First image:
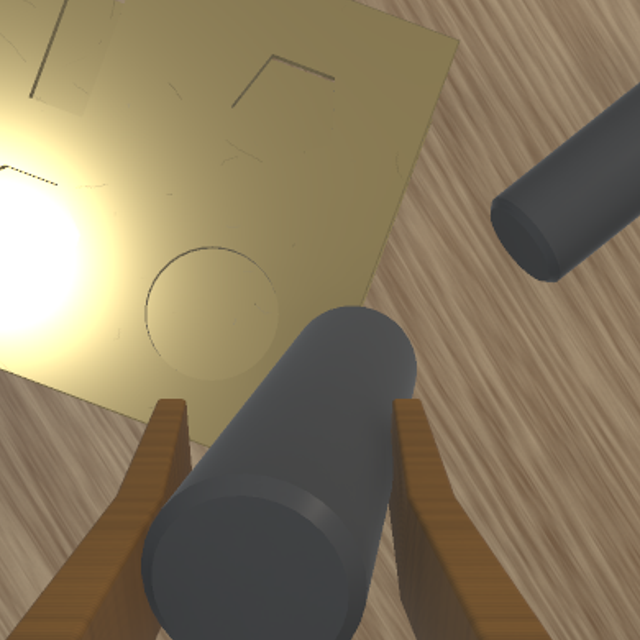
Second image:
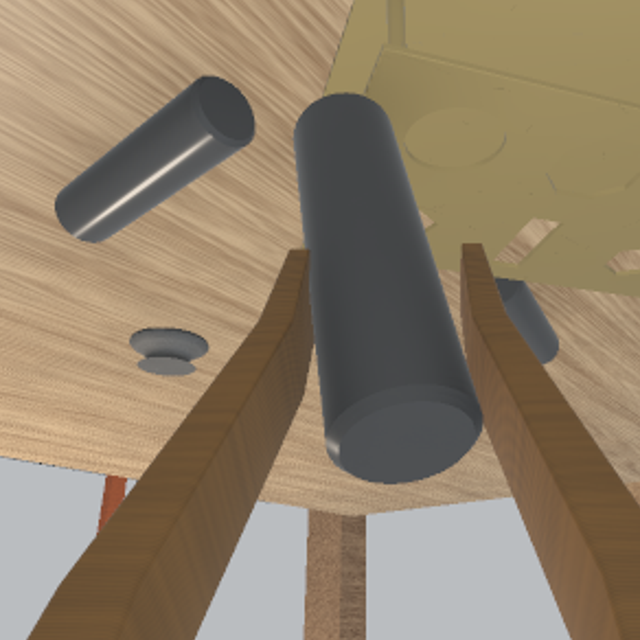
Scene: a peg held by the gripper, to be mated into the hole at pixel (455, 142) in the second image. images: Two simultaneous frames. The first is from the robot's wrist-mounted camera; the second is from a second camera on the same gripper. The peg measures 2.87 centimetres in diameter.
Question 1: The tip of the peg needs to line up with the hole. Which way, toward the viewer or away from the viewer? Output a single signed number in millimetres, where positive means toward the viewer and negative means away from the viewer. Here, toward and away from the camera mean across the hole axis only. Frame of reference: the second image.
-12.5

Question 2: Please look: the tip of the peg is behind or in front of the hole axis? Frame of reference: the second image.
In front

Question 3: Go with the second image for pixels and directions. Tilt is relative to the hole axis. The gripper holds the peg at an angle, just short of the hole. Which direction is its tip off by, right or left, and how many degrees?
Left, 9 degrees

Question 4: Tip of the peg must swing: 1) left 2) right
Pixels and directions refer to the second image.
2

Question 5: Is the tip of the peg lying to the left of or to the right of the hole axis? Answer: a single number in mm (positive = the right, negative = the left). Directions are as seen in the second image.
-33.4

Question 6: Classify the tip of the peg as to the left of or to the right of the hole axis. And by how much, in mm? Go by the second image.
33.4 mm left

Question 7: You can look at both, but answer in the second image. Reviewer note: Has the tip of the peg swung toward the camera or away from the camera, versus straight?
The tip has swung 21° away from the camera.
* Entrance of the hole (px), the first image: [211, 313]
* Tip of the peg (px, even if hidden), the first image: [354, 366]
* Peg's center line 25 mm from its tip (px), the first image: [339, 398]
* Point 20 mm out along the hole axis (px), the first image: [201, 298]
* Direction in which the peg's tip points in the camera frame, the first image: [0.16, -0.36, 0.92]
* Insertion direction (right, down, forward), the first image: [0.00, -0.01, 1.00]
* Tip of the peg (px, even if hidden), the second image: [342, 135]
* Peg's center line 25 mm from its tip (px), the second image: [353, 184]
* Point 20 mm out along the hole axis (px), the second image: [458, 196]
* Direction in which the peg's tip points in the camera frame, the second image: [-0.17, -0.68, 0.71]
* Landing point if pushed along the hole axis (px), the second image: [343, 117]
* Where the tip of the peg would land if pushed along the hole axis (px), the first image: [353, 369]

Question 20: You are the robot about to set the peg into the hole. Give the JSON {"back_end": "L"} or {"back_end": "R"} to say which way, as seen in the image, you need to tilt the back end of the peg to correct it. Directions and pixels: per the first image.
{"back_end": "R"}
